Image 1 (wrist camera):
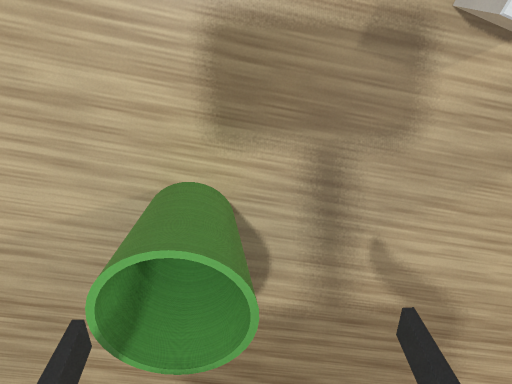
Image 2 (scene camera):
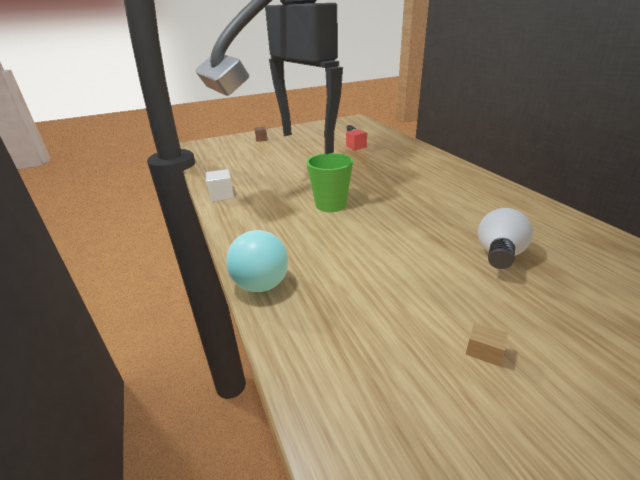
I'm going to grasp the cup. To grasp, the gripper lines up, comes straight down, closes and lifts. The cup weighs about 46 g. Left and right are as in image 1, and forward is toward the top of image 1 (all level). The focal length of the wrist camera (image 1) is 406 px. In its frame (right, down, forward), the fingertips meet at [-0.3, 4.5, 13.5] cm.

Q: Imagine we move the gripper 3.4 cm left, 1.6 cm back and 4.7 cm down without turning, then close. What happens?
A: It's held firmly, and lifts cleanly.

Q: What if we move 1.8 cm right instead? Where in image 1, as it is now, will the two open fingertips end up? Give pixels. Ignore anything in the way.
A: [145, 331] and [452, 319]

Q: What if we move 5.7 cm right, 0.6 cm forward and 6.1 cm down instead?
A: [255, 213] and [476, 207]
